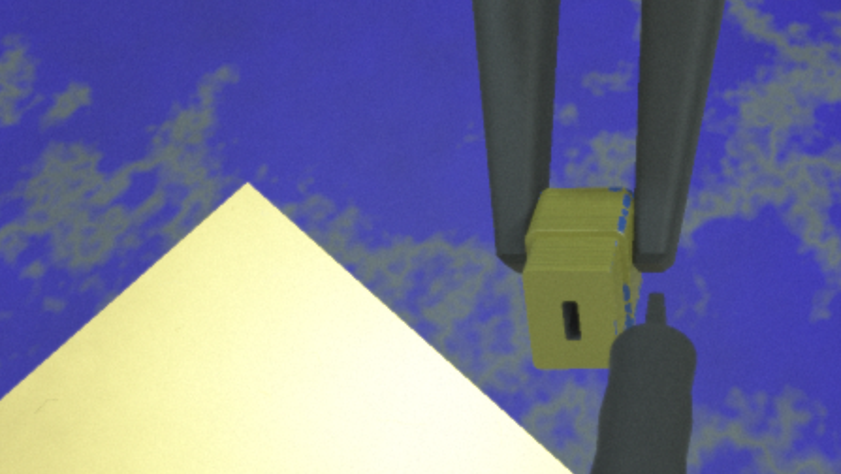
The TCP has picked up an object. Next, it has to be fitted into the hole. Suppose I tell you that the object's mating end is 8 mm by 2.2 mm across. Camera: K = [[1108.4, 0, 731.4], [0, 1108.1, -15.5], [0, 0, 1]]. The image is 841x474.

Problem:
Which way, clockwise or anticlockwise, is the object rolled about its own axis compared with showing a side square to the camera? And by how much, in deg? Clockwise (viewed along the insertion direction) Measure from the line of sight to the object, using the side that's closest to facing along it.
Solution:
10.2 degrees anticlockwise
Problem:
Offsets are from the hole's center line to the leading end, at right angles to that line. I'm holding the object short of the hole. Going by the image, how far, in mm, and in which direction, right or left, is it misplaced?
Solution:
13 mm, right
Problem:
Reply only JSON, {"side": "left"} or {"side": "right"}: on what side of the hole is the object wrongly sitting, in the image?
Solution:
{"side": "right"}
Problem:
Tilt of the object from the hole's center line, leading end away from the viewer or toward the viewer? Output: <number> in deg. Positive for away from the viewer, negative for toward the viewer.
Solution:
-0.9
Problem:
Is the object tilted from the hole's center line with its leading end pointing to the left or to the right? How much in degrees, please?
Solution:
0.9 degrees left
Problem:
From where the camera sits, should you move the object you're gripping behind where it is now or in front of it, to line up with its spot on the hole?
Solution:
Behind
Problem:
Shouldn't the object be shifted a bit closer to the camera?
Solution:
No
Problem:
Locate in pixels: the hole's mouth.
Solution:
(571, 320)
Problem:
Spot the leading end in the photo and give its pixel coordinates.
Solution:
(658, 313)
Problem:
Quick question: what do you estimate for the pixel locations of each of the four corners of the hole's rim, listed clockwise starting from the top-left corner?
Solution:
(561, 300), (577, 300), (581, 340), (565, 340)
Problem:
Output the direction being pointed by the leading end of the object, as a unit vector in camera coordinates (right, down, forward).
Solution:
[0.02, -0.40, 0.92]
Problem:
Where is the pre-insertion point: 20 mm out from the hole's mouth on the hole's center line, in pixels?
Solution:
(550, 403)
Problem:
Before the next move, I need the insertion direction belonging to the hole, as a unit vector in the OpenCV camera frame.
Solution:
[0.03, -0.38, 0.92]
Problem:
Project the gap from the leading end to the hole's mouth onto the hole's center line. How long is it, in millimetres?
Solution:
30 mm
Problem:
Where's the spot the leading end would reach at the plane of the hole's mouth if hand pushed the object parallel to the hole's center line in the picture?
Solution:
(675, 196)
